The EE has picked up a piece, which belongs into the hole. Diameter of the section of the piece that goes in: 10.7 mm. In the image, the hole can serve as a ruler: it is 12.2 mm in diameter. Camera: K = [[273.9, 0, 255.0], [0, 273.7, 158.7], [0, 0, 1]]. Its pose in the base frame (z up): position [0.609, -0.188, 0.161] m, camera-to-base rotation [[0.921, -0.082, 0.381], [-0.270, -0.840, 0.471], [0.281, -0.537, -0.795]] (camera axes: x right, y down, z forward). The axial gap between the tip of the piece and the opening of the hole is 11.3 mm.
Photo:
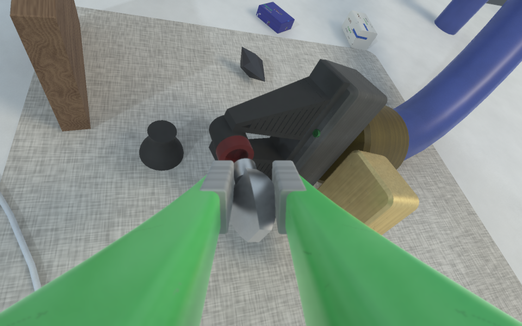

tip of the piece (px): [243, 165]
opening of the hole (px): [236, 158]
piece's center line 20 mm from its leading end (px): [251, 202]
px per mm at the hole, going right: 2.0
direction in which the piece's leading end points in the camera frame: [-0.20, -0.76, 0.62]
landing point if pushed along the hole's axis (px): [236, 148]

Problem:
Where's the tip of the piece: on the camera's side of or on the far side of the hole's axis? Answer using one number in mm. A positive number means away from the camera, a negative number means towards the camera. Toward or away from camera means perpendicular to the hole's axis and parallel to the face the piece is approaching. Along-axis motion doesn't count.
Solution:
-6.7

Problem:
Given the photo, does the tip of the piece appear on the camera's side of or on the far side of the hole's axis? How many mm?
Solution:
camera's side, 6.7 mm

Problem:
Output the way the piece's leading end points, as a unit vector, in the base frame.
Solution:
[0.12, 0.98, -0.15]

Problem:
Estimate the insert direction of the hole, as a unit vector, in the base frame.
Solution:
[0.00, 0.98, -0.19]

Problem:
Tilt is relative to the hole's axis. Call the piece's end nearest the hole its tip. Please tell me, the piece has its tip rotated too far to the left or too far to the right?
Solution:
Too far to the right.

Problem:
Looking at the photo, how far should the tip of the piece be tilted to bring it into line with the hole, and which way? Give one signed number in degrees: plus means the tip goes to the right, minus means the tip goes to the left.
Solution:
-7°
